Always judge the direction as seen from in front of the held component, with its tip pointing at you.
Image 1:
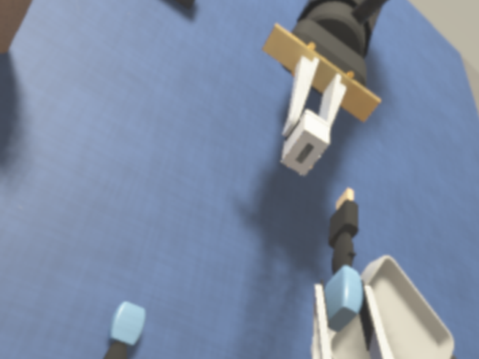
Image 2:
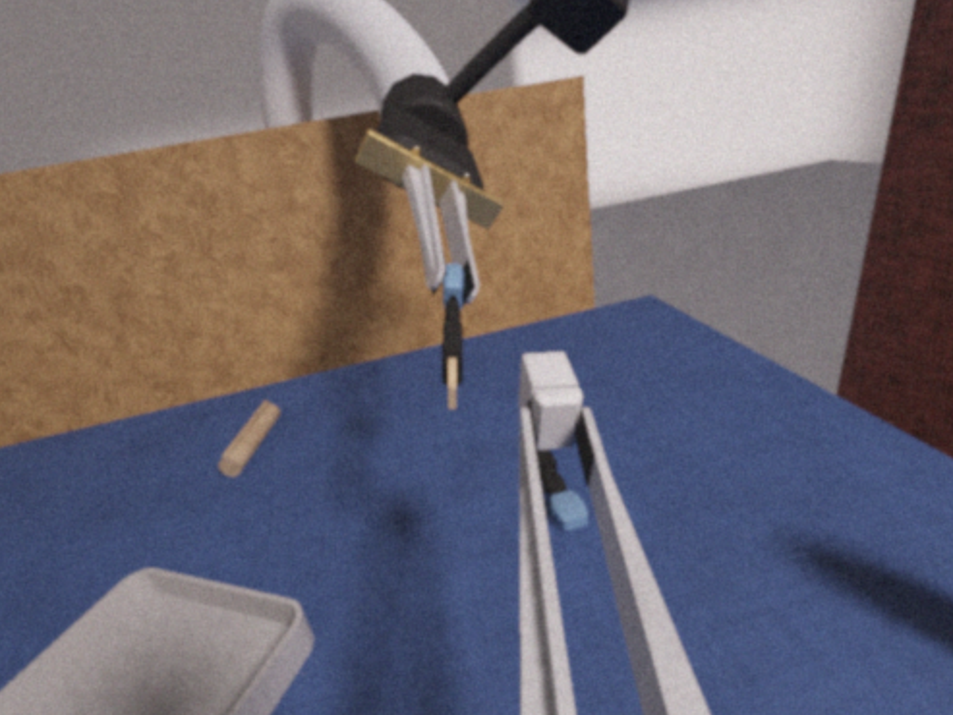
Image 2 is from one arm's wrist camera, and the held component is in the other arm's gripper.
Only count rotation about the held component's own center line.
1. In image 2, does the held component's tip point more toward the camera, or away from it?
toward

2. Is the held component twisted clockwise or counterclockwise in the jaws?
counterclockwise
